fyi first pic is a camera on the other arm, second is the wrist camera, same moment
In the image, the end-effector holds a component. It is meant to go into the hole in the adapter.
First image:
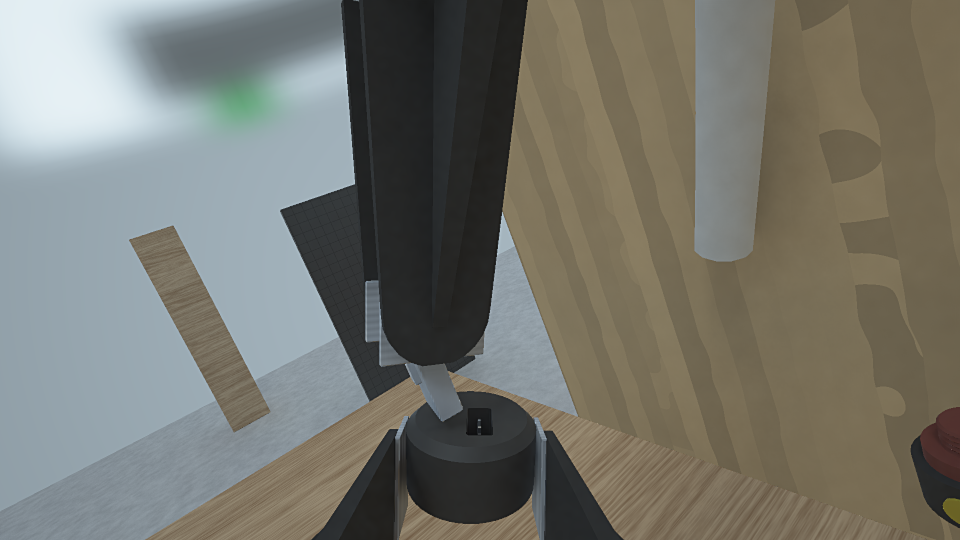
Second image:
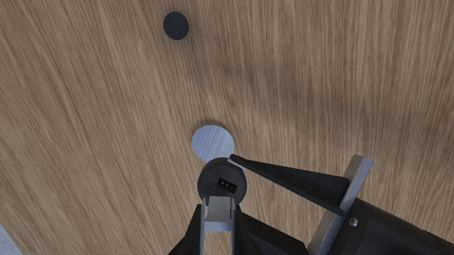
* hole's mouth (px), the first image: [479, 421]
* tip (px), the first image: [444, 405]
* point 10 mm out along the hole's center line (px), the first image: [480, 380]
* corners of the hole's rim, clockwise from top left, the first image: [467, 407], [491, 408], [493, 435], [466, 435]
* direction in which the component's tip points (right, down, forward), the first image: [0.33, 0.90, 0.28]
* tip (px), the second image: [220, 199]
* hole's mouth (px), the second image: [227, 186]
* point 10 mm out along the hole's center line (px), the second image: [227, 191]
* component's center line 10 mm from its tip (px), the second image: [218, 212]
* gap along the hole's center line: 3 mm
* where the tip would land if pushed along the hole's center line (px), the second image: [220, 197]
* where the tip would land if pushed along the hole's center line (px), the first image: [444, 419]
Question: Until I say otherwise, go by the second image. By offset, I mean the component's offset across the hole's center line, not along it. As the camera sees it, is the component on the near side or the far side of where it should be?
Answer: the far side
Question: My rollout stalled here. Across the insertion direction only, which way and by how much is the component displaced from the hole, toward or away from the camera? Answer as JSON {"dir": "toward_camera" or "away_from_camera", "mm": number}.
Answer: {"dir": "away_from_camera", "mm": 7}
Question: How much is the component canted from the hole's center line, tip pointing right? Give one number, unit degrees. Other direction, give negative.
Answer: +3
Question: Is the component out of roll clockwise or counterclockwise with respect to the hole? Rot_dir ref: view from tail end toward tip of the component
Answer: counterclockwise
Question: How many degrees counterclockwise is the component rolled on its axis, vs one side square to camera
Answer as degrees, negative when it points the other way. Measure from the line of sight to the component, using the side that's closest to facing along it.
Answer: +3
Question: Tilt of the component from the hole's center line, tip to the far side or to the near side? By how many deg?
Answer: 21° to the near side
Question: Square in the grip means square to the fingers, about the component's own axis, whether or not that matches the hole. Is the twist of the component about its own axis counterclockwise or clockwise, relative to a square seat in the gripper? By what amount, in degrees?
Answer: 1° counterclockwise
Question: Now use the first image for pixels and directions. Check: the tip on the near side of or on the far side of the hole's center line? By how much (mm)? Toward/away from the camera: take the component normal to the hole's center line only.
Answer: 1 mm to the far side
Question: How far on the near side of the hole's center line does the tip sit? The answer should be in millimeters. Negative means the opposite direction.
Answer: -1
